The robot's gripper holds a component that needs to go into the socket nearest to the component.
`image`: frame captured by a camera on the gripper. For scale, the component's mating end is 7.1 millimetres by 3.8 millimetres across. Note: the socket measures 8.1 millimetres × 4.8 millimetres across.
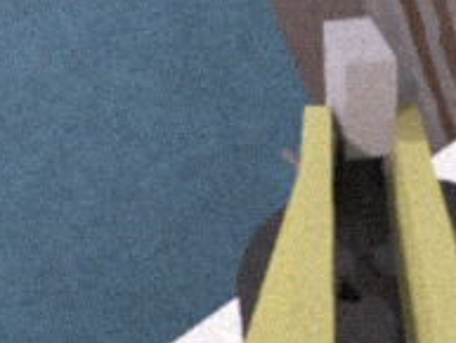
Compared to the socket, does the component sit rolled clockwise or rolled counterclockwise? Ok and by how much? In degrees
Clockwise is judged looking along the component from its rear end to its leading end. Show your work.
Across its leading end, its midline runs from (350, 272) to (369, 269)
Matched to the socket, that would run from (350, 270) to (369, 271)
So it's rolled about 16° counterclockwise
Answer: Counterclockwise, 16°
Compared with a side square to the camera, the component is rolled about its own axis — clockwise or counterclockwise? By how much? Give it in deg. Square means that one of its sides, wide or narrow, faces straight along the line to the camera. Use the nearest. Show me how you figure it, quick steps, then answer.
Across its leading end, its midline runs from (350, 272) to (369, 269)
Square to the camera, that would run from (350, 270) to (369, 270)
So it's rolled about 12° counterclockwise
Answer: Counterclockwise, 12°
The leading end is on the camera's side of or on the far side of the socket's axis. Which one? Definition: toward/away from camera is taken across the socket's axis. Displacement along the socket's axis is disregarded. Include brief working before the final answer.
Leading end at (360, 270), socket at (351, 287)
Gap along the axis ≈ 1.4 mm
Pushed straight in, it lands at (360, 276)
Its miss has a component of 11.7 px away from the camera
Scale that way ≈ 3.36 px/mm
Offset = 11.7 / 3.36 = 3.5 mm
Answer: Far side
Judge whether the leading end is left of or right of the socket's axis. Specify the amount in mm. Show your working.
Leading end at (360, 270), socket at (351, 287)
Gap along the axis ≈ 1.4 mm
Pushed straight in, it lands at (360, 276)
Its miss has a component of 9.2 px right
Scale that way ≈ 4.95 px/mm
Offset = 9.2 / 4.95 = 1.9 mm
Answer: Right, 1.9 mm
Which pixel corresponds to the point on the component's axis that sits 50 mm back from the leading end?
(358, 42)
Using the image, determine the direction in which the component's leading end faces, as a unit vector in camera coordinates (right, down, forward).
[0.02, 0.89, 0.46]
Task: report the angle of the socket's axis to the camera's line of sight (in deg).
48°
